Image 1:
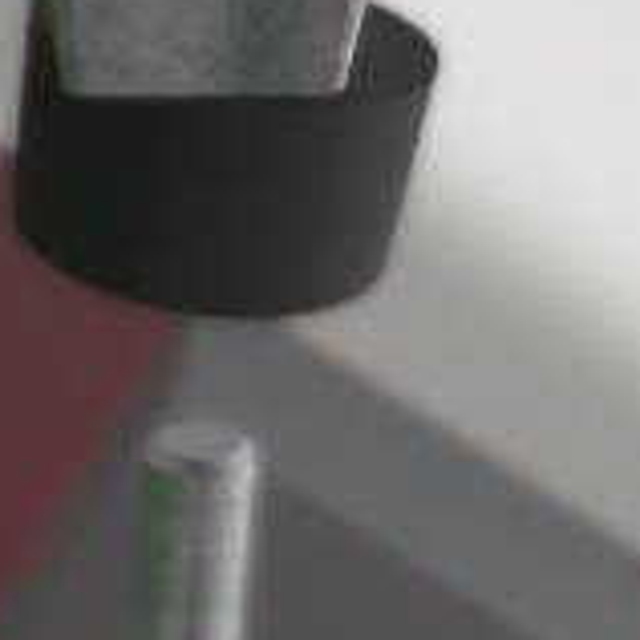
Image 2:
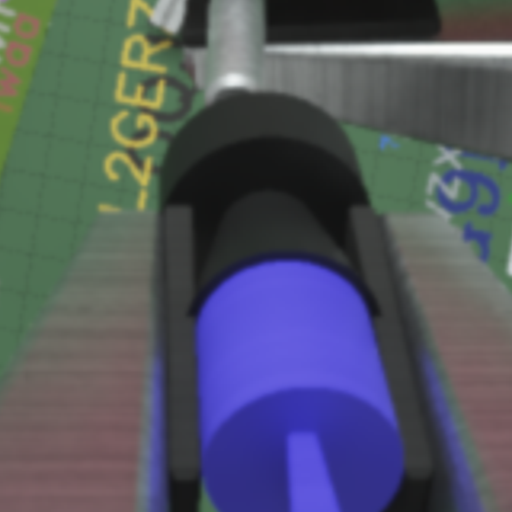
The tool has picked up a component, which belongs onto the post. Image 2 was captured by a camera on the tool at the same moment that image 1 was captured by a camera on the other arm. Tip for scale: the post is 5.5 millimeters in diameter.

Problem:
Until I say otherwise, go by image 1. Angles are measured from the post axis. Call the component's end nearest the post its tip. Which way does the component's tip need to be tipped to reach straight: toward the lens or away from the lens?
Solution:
Toward the lens, by 4°.
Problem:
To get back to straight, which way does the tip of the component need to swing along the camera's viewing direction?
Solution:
Toward the camera
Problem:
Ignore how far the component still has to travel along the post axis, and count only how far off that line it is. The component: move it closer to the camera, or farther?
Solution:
Farther
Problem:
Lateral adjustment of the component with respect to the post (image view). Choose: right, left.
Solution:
Right
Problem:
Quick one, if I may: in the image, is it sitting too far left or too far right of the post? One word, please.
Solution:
left
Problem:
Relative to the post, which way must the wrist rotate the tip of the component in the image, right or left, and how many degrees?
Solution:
Right, 6 degrees
